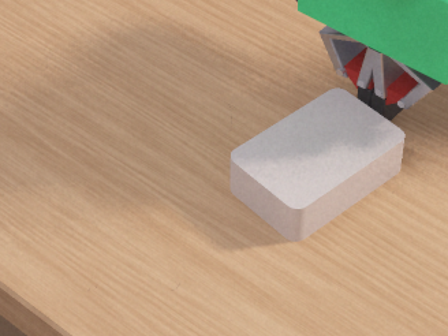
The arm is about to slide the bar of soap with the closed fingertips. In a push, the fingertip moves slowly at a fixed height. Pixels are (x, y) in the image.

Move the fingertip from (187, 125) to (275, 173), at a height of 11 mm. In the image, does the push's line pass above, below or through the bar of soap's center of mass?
Below it

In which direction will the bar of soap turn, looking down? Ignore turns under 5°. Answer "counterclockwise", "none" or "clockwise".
counterclockwise
